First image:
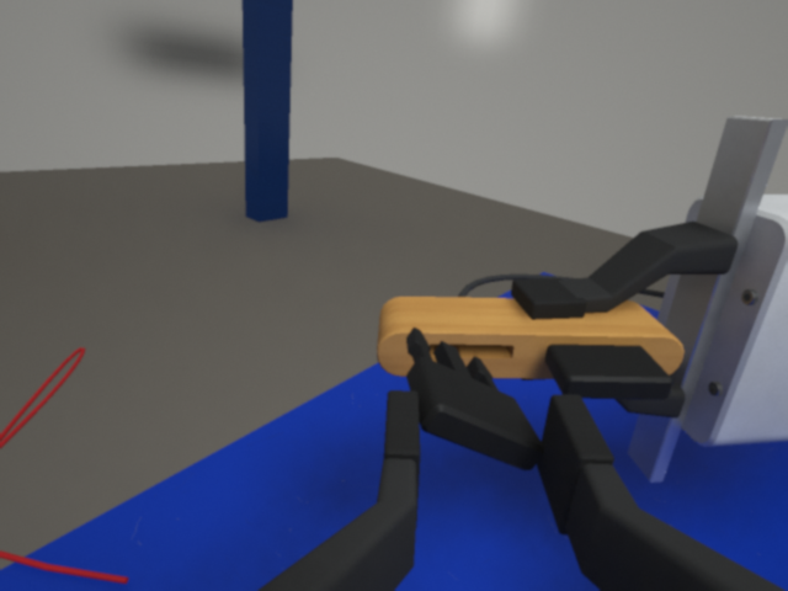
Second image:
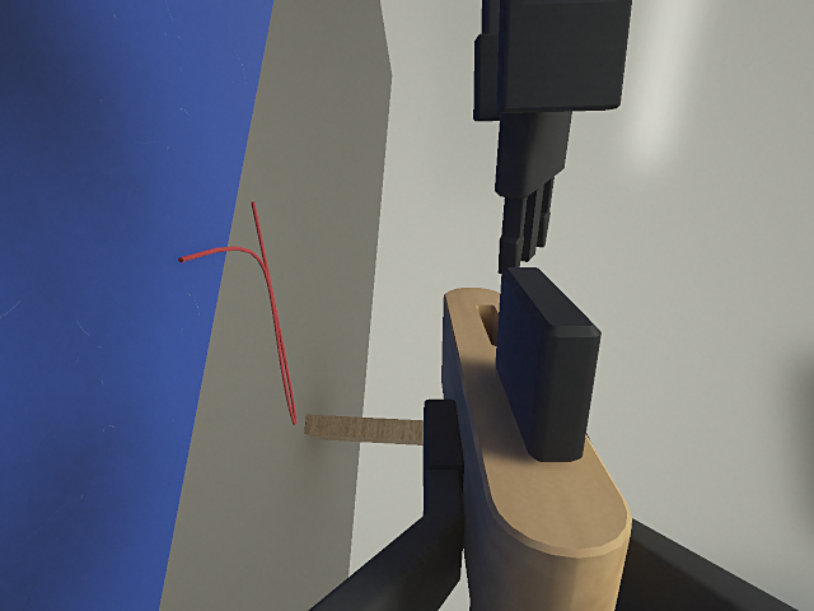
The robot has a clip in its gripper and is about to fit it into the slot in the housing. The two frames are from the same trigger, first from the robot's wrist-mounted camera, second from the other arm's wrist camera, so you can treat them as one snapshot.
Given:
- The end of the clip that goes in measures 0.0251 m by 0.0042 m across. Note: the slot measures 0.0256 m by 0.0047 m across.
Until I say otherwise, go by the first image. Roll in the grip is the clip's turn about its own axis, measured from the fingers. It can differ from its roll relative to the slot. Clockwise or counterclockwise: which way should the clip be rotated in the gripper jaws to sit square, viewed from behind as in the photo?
Counterclockwise
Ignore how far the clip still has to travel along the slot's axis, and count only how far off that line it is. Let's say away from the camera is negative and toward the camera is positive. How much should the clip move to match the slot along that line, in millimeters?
-10 mm
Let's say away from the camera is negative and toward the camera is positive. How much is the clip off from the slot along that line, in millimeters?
+10 mm
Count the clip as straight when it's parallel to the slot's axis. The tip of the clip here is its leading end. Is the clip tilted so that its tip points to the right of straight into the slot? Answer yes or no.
no
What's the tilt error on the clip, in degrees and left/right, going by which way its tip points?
8° left
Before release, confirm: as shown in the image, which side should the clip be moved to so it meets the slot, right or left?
Right
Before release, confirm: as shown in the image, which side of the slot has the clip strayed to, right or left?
Left
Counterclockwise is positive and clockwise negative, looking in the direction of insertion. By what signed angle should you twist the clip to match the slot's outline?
+30°
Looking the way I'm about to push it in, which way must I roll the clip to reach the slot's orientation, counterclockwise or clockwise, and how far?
Counterclockwise, 30°.
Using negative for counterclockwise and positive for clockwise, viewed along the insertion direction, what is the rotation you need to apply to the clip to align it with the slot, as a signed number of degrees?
-30°
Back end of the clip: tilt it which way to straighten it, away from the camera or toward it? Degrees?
Toward the camera, 3°
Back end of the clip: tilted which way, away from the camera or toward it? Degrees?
Away from the camera, 3°
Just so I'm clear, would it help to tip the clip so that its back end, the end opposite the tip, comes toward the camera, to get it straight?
Yes
